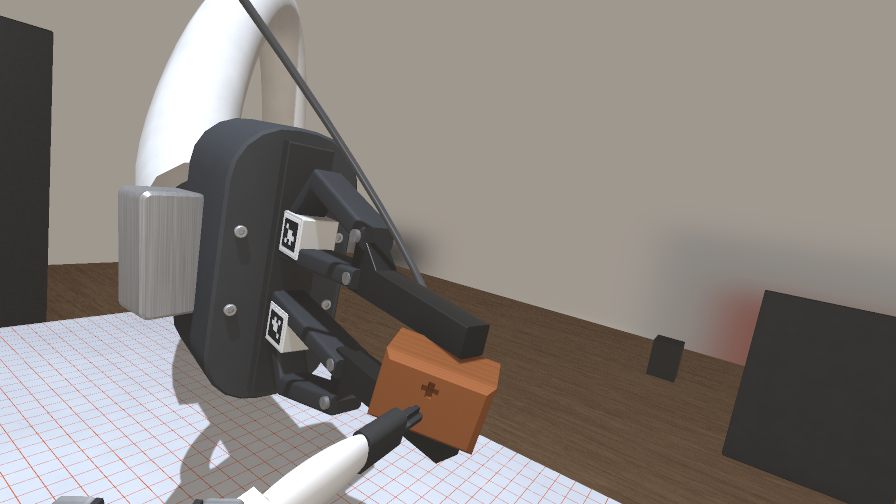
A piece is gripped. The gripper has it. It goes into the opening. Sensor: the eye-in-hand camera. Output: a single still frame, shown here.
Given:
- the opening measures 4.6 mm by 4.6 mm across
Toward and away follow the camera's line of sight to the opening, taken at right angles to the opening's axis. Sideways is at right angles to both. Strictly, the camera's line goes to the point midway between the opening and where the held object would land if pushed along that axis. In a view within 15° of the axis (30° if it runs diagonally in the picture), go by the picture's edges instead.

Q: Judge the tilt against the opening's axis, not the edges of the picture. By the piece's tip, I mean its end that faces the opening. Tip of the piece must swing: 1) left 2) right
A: 1
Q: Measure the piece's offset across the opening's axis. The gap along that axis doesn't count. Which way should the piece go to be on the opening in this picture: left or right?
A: right
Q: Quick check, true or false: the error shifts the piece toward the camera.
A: True
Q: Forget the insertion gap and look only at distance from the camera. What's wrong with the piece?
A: Too close to the camera.
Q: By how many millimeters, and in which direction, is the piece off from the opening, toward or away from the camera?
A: 1 mm toward the camera
